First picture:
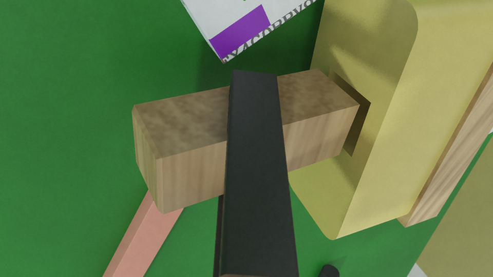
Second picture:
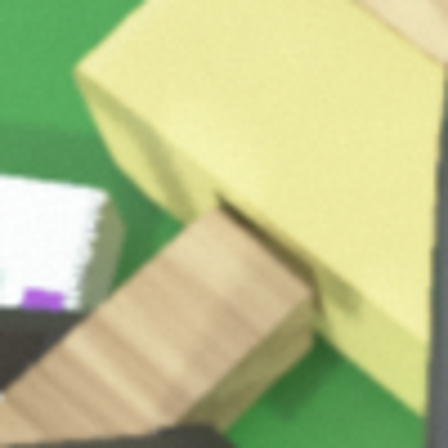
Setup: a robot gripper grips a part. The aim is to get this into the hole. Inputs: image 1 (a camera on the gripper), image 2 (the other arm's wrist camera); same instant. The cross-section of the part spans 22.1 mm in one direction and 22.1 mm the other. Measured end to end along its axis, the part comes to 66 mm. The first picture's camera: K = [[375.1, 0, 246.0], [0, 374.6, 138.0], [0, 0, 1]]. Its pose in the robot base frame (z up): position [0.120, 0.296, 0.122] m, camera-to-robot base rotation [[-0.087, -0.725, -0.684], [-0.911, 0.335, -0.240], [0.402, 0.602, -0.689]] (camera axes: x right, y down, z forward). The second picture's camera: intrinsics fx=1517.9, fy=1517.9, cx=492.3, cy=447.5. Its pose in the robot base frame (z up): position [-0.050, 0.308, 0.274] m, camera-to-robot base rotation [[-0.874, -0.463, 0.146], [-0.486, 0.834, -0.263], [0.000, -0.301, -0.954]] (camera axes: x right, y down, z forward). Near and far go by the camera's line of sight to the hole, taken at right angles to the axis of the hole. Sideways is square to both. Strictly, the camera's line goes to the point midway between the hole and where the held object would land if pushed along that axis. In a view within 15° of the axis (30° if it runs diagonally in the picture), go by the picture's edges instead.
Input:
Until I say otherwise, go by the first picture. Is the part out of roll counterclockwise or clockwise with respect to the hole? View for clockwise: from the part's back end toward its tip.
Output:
Clockwise
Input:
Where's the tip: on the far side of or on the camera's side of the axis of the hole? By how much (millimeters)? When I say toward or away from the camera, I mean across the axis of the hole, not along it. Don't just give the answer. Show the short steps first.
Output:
The first picture: tip at (330, 111), hole at (340, 112)
The second picture: tip at (268, 274), hole at (271, 255)
Let g be the gap along the axis, d the offset away from the first picture's camera, and s the offset downward in the first picture
s ≈ -1.2 mm
In the first picture it looks 3.3 mm out along the axis: 0.81 g + 0.59 d = 3.3
In the second picture it looks 1.7 mm across the axis (right is positive): 0.89 d + 0.45 s = 1.7
Solving: g = 2.2 mm, d = 2.5 mm
=> 2.5 mm to the far side
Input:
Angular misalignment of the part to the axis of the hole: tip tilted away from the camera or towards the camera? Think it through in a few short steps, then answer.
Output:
Tip at (330, 111)
50 mm back along its center line: (200, 146)
If it were straight, that would be at (194, 137)
The difference has a component of 3.4 px towards the camera
At about 0.82 px/mm, that's 3.4 / 0.82 = 4.1 mm
Its back end leans asin(4.1 / 50) = 5° that way, so its tip points away from the camera
=> Away
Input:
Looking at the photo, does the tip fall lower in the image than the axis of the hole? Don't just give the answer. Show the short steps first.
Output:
Tip at (330, 111), hole at (340, 112)
Gap along the axis ≈ 2.2 mm
Pushed straight in, it lands at (336, 110)
Its miss has a component of 3.3 px up in the image
Scale that way ≈ 2.85 px/mm
Offset = 3.3 / 2.85 = 1.2 mm
=> No
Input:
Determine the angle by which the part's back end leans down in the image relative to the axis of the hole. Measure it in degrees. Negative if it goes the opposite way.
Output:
3
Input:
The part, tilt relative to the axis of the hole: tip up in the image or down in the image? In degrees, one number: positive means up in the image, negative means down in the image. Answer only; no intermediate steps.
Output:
3
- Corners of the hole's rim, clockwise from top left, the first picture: (330, 68), (371, 102), (351, 157), (316, 120)
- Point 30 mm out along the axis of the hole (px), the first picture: (263, 127)
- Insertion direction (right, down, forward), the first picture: [0.91, -0.19, 0.37]
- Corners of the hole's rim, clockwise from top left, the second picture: (211, 185), (313, 267), (328, 321), (233, 245)
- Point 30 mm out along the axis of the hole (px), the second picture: (147, 383)
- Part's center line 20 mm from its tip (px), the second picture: (184, 352)
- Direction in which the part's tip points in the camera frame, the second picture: [0.65, -0.69, 0.32]
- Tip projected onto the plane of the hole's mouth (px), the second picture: (277, 264)
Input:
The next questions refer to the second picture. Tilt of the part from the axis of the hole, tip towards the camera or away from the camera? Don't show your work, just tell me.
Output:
Away
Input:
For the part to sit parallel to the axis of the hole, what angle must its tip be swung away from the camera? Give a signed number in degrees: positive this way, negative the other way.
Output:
-5
